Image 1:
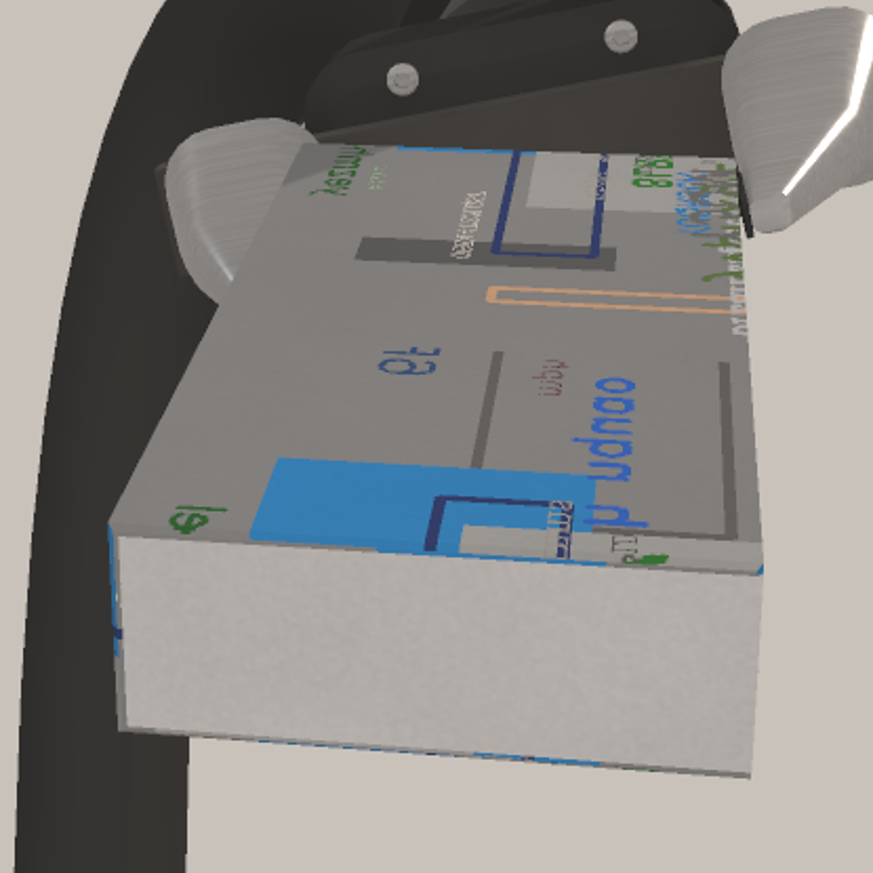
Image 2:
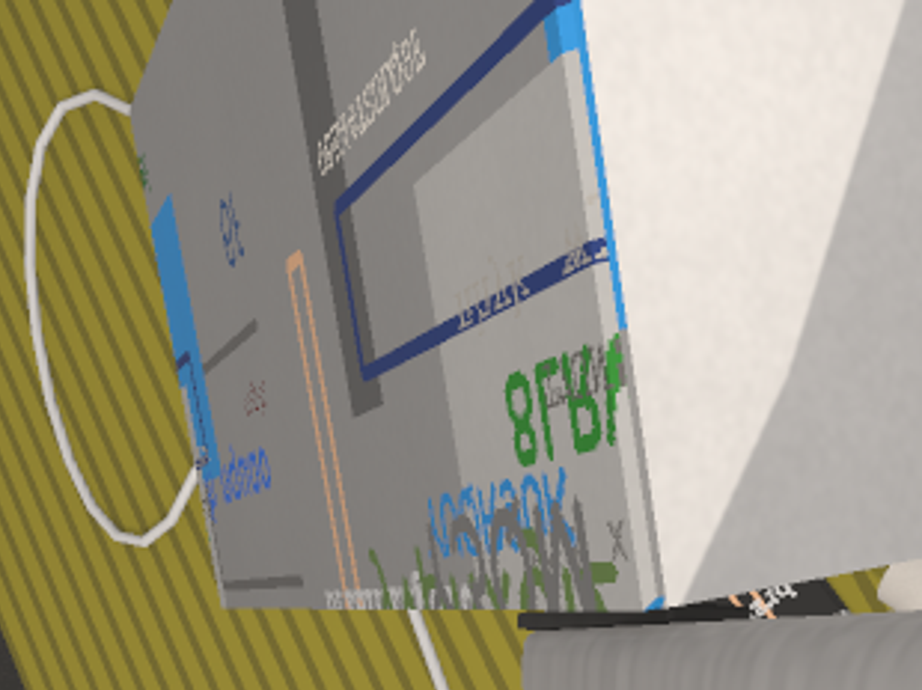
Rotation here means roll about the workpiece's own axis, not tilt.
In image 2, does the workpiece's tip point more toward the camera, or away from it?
away

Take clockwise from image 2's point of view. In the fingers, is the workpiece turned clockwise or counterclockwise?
counterclockwise

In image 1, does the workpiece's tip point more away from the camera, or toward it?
toward
